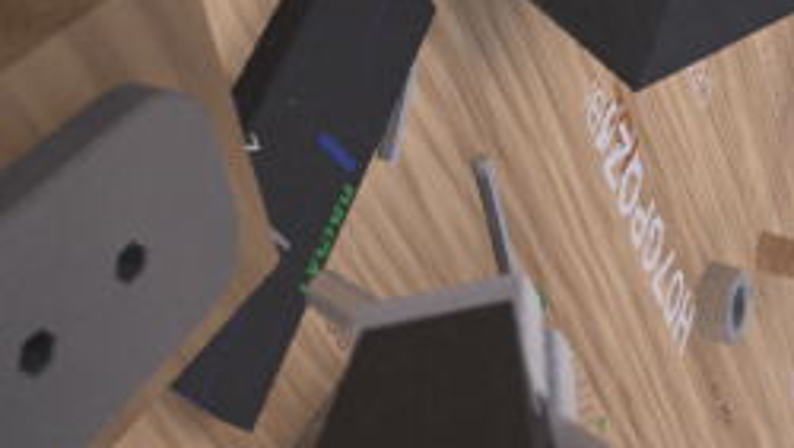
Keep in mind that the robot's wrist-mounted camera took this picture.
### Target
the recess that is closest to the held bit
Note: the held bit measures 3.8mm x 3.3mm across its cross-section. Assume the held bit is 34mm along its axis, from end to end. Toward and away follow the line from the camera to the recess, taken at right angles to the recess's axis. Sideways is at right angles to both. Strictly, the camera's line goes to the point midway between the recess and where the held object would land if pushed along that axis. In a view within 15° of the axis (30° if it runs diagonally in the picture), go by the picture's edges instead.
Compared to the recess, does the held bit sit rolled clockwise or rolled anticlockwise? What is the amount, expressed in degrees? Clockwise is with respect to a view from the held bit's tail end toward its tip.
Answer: Hard to tell from this view: probably between 6.0° anticlockwise and 36.0° anticlockwise. I'd look again from closer, or from another side.
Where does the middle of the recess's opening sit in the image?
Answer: (132, 262)
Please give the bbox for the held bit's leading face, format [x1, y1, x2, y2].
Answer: [305, 268, 330, 303]
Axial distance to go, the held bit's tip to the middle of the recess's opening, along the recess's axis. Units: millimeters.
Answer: 24.4 mm
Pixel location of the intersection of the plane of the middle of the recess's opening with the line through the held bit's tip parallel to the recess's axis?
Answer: (140, 231)
